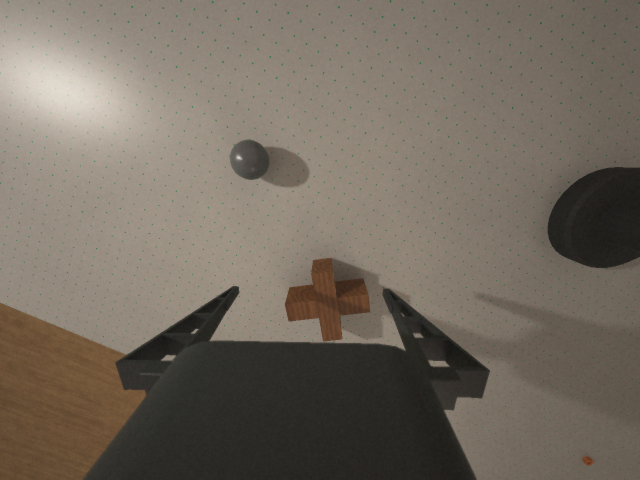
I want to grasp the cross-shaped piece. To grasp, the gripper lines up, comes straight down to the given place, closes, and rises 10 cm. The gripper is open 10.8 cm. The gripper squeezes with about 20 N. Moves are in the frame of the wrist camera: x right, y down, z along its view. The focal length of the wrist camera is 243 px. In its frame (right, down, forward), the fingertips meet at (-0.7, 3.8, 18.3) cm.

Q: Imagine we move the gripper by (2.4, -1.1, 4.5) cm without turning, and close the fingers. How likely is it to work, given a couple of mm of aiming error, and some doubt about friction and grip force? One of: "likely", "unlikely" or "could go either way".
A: likely

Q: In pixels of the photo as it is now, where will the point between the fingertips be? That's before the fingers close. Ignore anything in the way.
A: (338, 268)

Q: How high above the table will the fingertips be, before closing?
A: 2.1 cm
